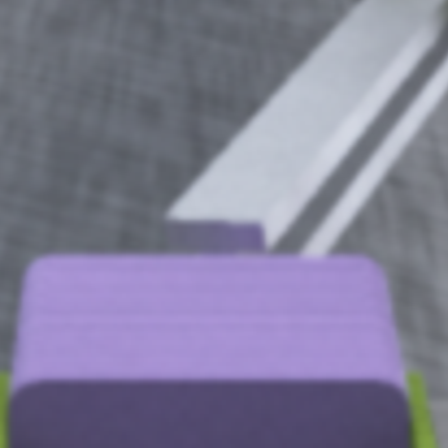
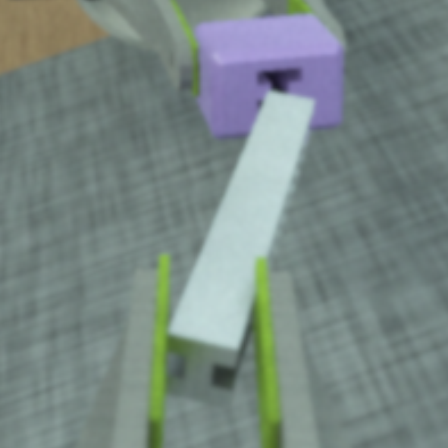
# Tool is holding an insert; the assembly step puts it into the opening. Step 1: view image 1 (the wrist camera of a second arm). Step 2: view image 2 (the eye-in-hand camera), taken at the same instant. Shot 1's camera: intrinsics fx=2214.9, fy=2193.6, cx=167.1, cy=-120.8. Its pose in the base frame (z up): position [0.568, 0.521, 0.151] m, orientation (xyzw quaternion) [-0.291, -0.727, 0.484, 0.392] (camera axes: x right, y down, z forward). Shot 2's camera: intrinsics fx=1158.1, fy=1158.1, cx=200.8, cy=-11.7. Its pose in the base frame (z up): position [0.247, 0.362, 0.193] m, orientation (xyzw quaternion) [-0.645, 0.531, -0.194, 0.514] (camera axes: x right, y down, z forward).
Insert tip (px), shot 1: [220, 268]
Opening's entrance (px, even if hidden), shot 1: [204, 345]
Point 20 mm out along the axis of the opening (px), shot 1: [200, 226]
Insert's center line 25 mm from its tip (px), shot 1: [318, 148]
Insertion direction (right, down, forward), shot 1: [0.00, 0.31, -0.95]
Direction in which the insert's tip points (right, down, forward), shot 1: [-0.38, 0.29, -0.88]
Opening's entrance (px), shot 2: [279, 90]
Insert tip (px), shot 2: [288, 116]
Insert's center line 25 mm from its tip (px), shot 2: [267, 175]
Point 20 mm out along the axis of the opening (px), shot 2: [306, 131]
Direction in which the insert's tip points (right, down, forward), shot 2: [0.21, -0.29, 0.93]
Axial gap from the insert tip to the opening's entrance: 13 mm
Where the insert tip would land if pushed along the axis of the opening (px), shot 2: [272, 91]
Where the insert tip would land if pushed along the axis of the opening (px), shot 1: [223, 346]
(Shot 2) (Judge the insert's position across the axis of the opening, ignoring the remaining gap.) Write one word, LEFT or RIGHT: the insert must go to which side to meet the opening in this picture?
RIGHT
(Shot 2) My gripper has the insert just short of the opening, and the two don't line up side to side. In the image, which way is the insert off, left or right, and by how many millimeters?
Left, 1 mm
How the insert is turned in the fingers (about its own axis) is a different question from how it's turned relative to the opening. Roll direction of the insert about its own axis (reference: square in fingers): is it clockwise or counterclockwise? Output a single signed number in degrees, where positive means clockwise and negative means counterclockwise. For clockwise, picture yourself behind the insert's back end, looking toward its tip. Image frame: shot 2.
6
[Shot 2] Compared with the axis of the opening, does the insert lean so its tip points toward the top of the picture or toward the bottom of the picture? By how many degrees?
0°
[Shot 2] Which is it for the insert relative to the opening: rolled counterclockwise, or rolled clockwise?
Clockwise
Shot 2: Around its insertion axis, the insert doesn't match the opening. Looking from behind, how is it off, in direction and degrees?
Clockwise by 8°
